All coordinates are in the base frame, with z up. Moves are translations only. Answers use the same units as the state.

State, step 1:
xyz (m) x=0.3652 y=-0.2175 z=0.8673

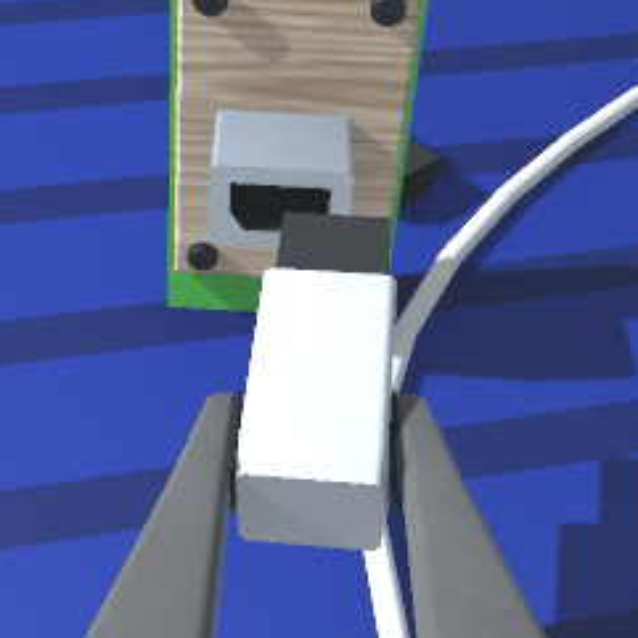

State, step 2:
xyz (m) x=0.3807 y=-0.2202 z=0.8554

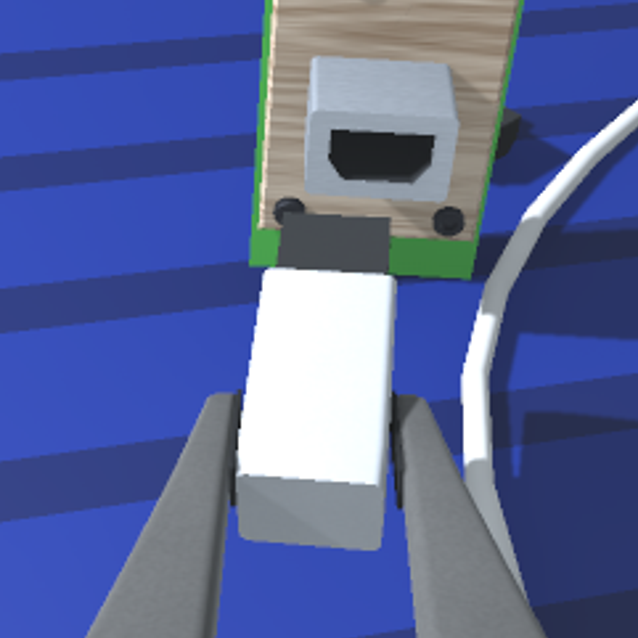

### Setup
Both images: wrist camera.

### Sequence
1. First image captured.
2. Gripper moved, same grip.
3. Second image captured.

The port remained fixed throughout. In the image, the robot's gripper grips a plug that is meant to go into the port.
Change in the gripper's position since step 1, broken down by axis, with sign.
x=0.0155 y=-0.0027 z=-0.0119
